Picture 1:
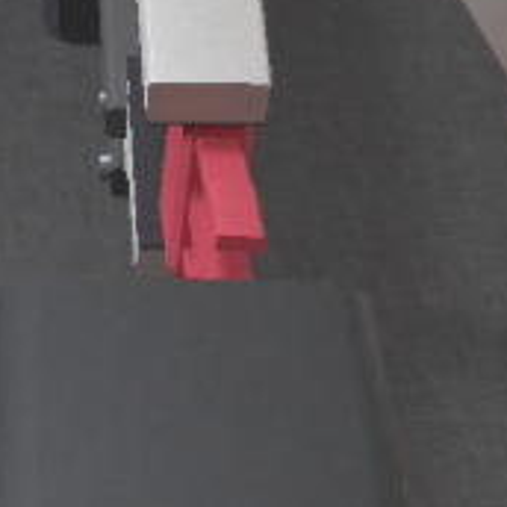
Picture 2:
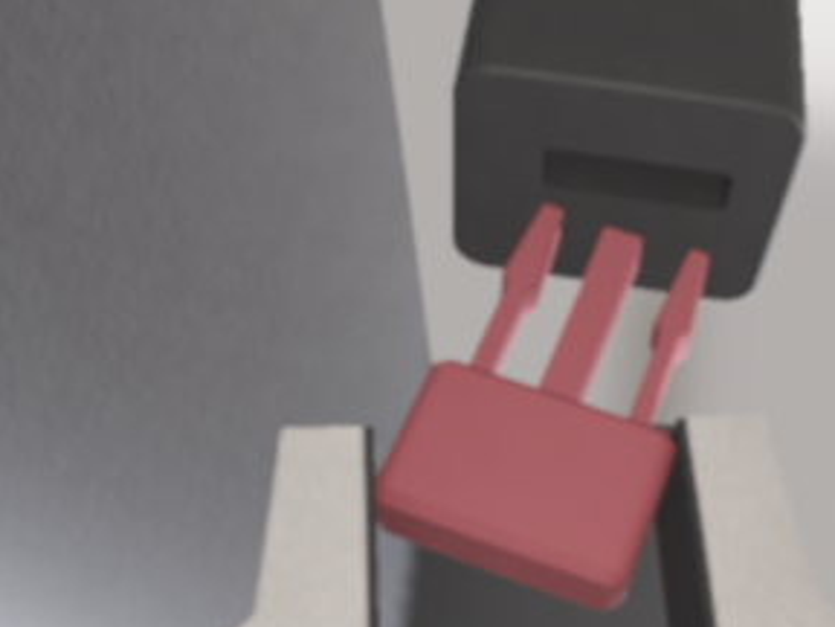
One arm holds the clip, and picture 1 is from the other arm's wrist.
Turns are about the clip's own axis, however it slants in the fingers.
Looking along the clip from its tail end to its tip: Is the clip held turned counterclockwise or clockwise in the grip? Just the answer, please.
Counterclockwise
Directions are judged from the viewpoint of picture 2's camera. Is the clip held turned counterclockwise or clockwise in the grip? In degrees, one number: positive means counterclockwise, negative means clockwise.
4
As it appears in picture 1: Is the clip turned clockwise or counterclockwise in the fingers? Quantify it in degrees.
4 degrees clockwise
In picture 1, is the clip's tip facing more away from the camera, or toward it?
Toward
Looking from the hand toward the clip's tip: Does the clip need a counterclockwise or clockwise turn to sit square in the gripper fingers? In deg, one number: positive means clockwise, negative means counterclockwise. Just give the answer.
4
